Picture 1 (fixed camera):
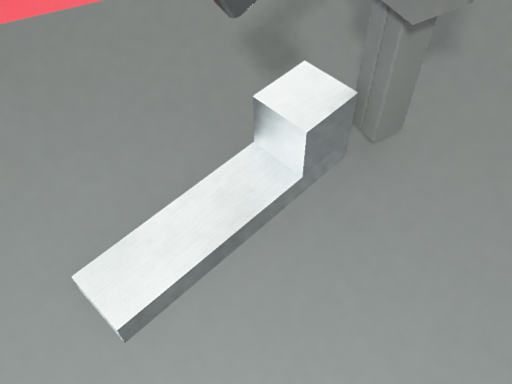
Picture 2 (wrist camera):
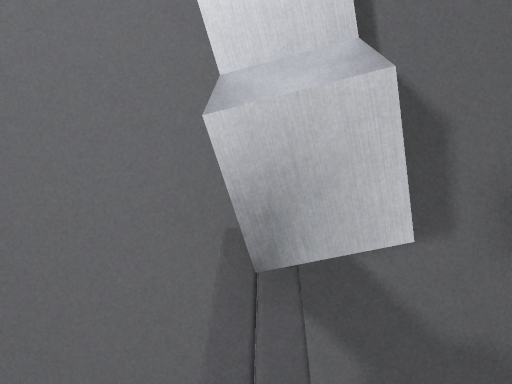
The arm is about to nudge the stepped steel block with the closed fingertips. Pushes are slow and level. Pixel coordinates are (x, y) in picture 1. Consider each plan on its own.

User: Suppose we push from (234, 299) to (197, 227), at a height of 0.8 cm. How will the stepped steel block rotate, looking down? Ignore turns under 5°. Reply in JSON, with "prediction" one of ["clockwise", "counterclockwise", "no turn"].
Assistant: {"prediction": "clockwise"}

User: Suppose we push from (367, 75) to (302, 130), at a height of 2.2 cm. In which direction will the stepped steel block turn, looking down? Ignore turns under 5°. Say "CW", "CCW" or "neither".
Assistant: neither

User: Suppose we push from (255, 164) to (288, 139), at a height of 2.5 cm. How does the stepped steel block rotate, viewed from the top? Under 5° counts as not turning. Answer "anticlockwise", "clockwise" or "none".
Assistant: none
